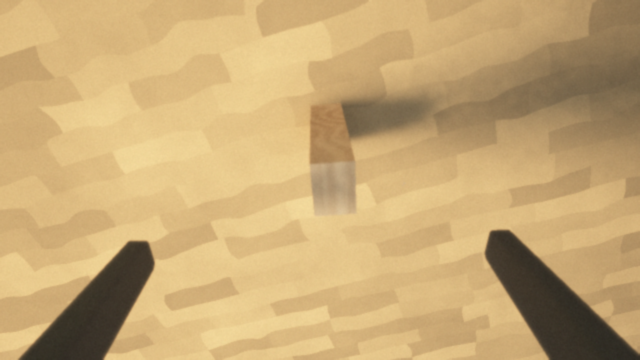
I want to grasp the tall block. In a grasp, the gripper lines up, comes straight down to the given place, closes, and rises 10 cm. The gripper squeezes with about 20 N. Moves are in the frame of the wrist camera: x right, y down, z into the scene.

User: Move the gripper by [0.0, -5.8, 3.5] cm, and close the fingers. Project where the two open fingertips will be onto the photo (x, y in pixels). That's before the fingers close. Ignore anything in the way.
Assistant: [194, 89] and [447, 83]

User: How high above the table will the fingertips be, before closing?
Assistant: 3.7 cm

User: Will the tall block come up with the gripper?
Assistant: No.
